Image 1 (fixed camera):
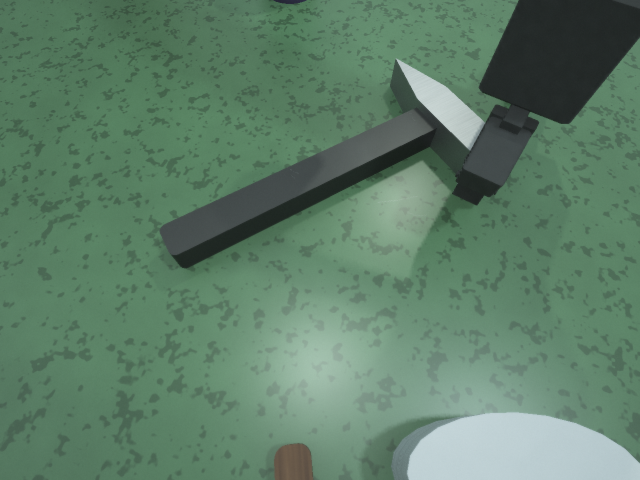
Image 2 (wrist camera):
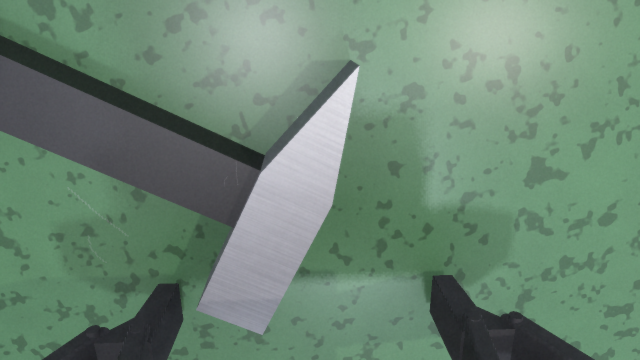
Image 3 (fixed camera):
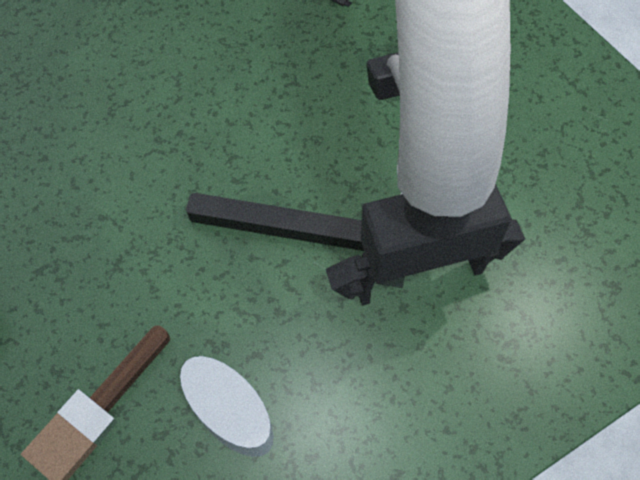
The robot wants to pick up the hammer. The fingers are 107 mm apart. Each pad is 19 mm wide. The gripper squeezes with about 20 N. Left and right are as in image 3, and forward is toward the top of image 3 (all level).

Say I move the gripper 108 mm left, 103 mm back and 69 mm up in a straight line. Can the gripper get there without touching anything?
Yes
